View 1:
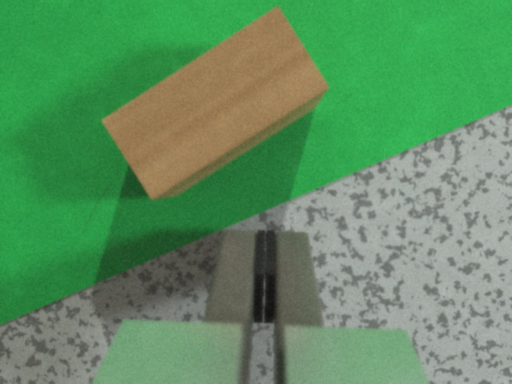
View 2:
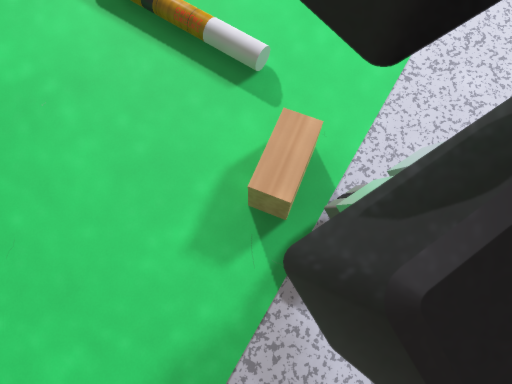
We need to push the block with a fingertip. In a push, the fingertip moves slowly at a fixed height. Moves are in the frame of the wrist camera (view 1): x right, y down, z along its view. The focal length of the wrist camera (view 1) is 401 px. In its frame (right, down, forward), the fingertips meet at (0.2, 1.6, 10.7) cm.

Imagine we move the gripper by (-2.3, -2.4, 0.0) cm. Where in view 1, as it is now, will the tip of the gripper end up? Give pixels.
(177, 162)

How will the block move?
It slides, and turns clockwise by about 30° (seen from above).
